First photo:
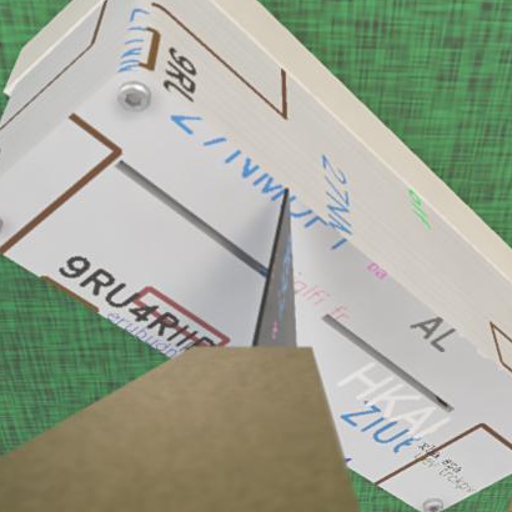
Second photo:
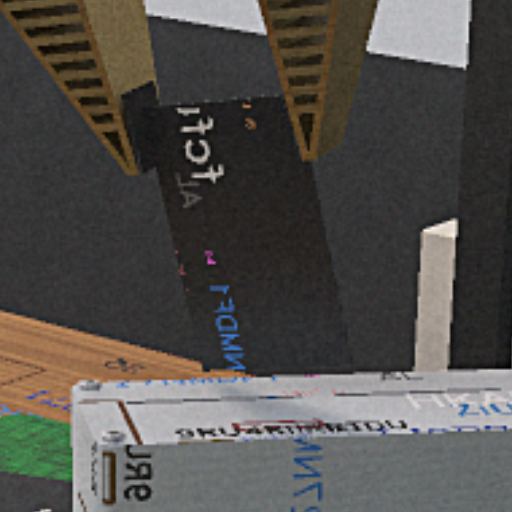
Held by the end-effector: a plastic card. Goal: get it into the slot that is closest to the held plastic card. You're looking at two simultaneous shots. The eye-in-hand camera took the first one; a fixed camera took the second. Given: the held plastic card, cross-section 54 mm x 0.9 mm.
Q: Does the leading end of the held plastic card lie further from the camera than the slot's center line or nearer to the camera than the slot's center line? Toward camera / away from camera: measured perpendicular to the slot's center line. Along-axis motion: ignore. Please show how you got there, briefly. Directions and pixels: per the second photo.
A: The second photo: leading end at [277, 368], slot at [215, 399]
The first photo: leading end at [292, 291], slot at [213, 233]
Let g be the gap along the axis, d the offset away from the second photo's camera, and s the offset to the right in the second photo
s ≈ 19.0 mm
In the second photo it looks 10.4 mm out along the axis: 0.95 g + 0.32 d = 10.4
In the first photo it looks 19.1 mm across the axis (right is positive): 0.8 d + 0.6 s = 19.1
Solving: g = 7.7 mm, d = 9.6 mm
Final answer: Further

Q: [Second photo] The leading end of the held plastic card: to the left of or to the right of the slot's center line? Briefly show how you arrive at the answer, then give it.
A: Leading end at [277, 368], slot at [215, 399]
Gap along the axis ≈ 7.9 mm
Pushed straight in, it lands at [276, 391]
Its miss has a component of 61.0 px to the right
Scale that way ≈ 3.21 px/mm
Offset = 61.0 / 3.21 = 19.0 mm
Final answer: Right

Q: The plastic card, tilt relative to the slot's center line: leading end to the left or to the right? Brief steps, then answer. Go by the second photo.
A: Leading end at [277, 368]
50 mm back along its center line: [243, 215]
If it were straight, that would be at [282, 213]
The difference has a component of 38.5 px to the left
At about 3.27 px/mm, that's 38.5 / 3.27 = 11.8 mm
Its back end leans asin(11.8 / 50) = 14° that way, so its leading end points to the right
Final answer: Right

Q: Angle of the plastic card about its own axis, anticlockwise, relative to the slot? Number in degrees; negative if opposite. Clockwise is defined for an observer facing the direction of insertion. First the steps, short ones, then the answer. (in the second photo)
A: Across its leading end, its midline runs from [207, 371] to [349, 365]
Matched to the slot, that would run from [198, 388] to [354, 348]
So it's rolled about 40° clockwise
Final answer: -40
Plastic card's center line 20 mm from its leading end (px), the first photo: [284, 341]
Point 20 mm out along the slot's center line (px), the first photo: [208, 295]
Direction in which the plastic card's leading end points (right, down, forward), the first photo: [0.00, -0.45, 0.89]
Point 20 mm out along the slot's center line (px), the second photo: [216, 338]
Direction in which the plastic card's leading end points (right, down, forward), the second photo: [0.17, 0.92, 0.36]
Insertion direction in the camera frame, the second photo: [-0.07, 0.93, 0.35]
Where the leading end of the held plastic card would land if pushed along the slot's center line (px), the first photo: [291, 268]
